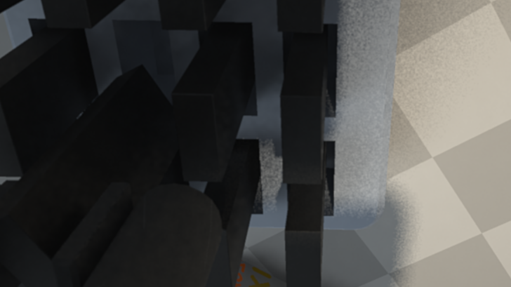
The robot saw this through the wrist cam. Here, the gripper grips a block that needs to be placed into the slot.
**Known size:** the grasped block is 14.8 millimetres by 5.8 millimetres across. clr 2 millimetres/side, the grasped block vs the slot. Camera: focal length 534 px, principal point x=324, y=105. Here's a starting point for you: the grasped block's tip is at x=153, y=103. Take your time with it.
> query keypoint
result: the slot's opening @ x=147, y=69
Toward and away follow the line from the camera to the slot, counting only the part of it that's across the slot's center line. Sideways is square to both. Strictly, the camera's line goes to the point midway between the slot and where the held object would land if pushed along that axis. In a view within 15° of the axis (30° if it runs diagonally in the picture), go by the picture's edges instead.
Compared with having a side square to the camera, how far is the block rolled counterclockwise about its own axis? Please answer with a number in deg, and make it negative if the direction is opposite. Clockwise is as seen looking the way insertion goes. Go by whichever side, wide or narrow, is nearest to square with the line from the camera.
-24

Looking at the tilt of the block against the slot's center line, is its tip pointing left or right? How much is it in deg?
right, 1°

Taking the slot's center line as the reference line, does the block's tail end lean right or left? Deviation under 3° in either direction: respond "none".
none

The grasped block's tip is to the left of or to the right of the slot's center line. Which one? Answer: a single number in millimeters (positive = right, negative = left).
4.5

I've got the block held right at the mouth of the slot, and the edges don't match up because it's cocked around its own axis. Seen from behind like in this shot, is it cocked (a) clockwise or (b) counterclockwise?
b

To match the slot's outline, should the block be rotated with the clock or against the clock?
with

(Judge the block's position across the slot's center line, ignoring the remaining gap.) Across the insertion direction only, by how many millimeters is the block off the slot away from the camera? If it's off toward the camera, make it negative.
+3.5 mm

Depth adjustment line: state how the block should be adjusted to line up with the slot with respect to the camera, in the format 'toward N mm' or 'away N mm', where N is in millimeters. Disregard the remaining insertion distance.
toward 3.5 mm

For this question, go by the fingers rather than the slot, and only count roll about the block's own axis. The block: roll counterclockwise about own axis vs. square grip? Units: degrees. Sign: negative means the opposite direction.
28

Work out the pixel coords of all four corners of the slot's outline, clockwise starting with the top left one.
x=111, y=19, x=167, y=20, x=179, y=114, x=129, y=113

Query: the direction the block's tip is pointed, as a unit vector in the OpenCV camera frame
[0.04, -0.46, 0.89]

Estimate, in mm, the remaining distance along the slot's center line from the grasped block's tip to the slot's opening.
3.0 mm

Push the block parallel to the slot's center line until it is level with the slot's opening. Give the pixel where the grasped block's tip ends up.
x=158, y=96

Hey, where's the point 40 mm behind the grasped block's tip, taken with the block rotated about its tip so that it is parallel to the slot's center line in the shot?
x=49, y=262

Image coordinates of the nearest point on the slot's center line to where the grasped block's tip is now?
x=142, y=75

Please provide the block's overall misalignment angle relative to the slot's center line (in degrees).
1°
